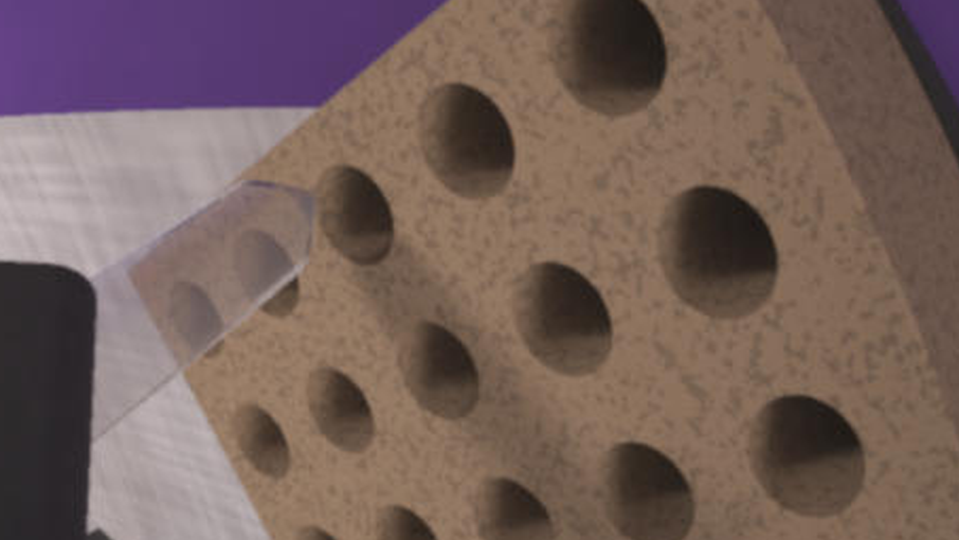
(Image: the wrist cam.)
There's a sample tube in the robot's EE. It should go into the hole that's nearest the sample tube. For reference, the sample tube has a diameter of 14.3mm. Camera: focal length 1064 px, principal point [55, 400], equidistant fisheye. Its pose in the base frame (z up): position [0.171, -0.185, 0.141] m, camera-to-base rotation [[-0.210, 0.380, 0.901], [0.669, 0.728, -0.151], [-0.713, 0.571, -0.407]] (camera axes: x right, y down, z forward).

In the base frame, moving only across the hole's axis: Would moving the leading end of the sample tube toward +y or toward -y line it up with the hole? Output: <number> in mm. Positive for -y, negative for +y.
-5.6
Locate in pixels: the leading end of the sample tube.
[304, 200]
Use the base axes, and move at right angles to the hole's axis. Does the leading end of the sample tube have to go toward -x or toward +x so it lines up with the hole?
-x
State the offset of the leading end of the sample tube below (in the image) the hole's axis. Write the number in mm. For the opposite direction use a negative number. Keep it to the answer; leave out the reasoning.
-4.8
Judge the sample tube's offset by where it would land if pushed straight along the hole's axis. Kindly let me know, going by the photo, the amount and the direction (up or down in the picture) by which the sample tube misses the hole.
Up, 4.8 mm
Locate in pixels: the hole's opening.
[353, 215]
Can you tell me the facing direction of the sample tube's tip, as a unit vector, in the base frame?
[0.27, -0.03, -0.96]
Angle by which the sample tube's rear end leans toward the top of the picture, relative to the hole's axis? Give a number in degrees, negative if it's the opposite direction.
-7
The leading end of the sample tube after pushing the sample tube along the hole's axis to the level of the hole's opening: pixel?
[322, 192]
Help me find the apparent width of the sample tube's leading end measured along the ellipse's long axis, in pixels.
26
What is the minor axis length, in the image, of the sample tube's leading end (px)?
21
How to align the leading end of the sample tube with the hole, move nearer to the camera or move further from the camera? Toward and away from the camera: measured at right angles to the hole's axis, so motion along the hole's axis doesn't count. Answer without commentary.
nearer
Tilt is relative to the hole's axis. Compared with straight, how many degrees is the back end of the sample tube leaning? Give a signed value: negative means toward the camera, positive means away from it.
-17°
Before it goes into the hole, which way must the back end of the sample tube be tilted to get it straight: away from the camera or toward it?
The back end must be tilted 17° away from the camera.
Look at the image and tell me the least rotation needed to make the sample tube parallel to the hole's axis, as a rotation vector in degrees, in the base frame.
[12, 14, 3]
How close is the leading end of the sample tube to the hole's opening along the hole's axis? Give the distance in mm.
3.7 mm
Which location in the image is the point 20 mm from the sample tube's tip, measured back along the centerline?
[235, 251]
